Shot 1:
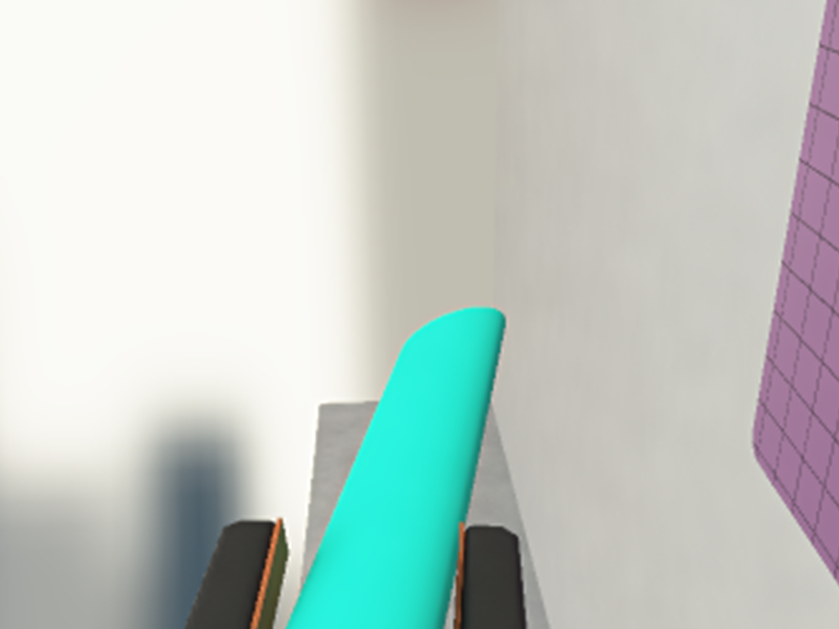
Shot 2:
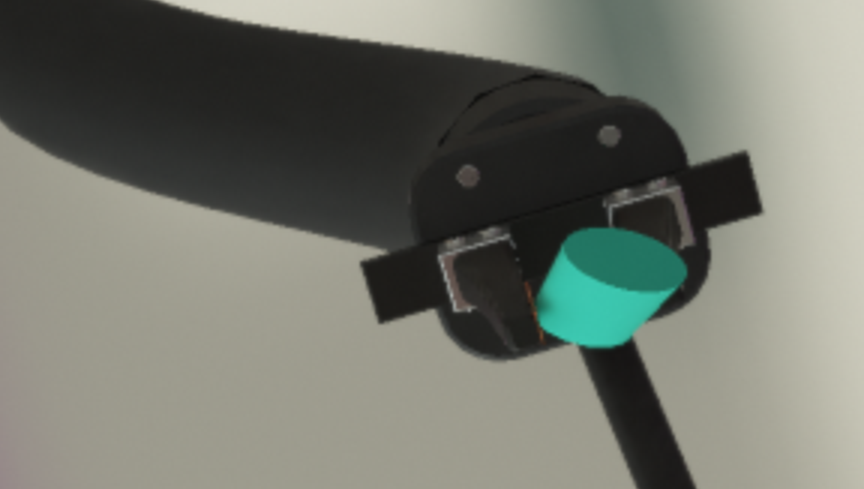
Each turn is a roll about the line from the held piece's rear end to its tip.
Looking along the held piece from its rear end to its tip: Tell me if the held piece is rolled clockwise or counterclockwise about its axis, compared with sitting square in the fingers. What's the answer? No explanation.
counterclockwise
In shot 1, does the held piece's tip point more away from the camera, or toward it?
away
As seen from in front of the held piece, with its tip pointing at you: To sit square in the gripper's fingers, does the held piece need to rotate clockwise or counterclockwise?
counterclockwise
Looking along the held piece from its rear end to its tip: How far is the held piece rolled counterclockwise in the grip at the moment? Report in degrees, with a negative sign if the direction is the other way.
29.8
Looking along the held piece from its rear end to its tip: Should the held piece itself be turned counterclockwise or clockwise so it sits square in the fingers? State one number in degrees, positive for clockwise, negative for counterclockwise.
29.8
